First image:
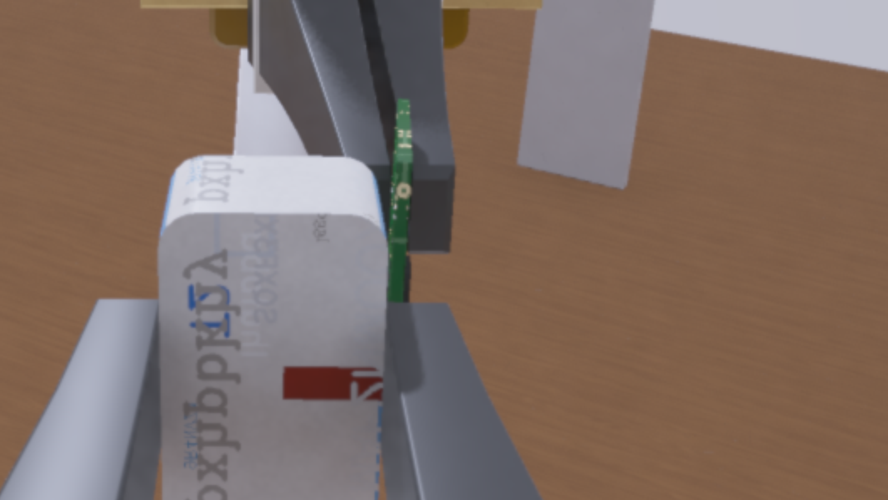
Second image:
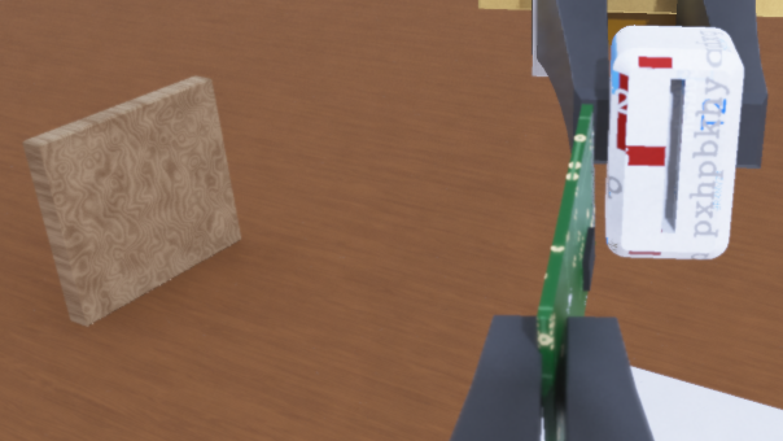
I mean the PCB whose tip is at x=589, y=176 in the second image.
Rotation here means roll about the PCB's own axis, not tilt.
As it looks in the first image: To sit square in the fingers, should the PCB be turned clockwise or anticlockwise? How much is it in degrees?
anticlockwise, 2.9°
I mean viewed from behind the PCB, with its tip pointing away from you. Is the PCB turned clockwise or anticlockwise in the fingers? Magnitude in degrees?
anticlockwise, 2.9°
